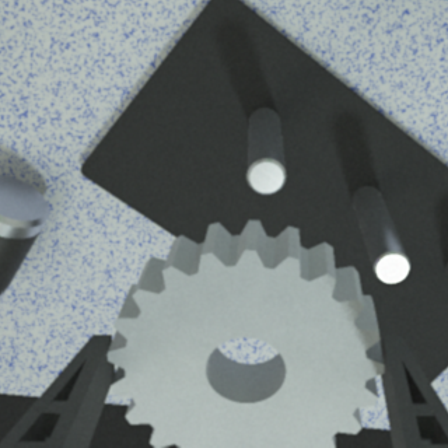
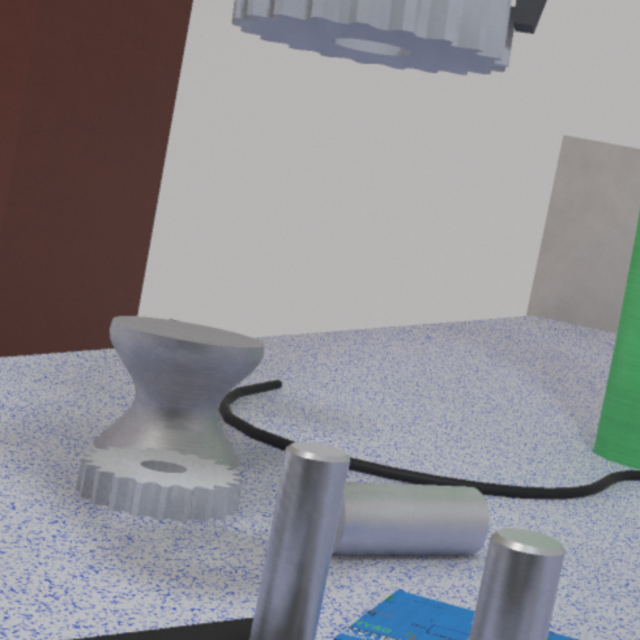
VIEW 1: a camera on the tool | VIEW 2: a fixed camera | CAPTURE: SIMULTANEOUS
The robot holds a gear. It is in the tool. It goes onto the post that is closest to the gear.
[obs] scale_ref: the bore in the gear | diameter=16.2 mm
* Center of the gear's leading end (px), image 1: (249, 333)
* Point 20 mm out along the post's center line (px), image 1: (267, 204)
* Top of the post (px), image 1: (266, 177)
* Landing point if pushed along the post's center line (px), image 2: (296, 444)

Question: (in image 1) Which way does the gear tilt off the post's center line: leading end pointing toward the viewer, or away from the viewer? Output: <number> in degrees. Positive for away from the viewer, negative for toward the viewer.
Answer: 0

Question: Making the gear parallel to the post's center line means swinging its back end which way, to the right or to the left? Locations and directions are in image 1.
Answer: Right

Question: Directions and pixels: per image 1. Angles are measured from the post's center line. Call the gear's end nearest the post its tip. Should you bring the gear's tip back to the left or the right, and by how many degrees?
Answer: The left, 3°
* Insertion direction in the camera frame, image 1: [-0.06, -0.31, 0.95]
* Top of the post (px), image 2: (319, 449)
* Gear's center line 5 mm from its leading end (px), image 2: (375, 22)
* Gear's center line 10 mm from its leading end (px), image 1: (246, 365)
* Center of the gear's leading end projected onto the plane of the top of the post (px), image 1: (252, 177)
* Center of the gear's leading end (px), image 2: (372, 47)

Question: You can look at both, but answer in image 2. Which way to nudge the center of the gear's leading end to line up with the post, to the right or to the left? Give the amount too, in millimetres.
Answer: 4.8 mm right

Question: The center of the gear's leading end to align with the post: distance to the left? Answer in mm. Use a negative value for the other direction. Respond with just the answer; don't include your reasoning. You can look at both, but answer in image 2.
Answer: -4.8
